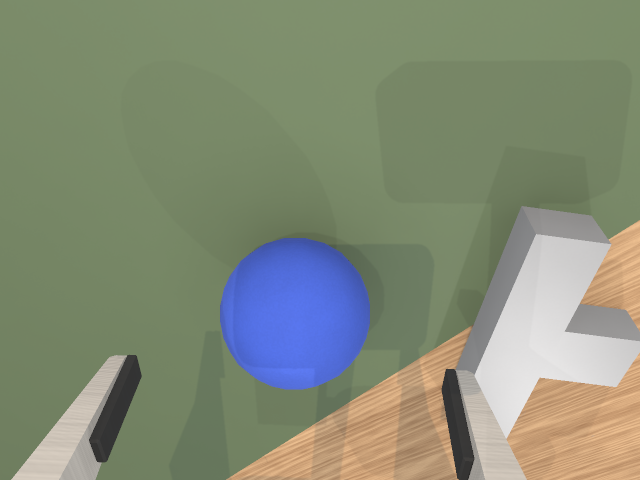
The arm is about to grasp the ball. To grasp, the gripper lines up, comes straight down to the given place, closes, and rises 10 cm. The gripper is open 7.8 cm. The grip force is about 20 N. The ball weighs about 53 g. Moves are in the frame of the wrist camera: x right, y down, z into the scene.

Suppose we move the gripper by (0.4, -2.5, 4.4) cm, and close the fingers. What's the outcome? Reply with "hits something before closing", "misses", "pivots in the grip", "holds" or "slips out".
slips out
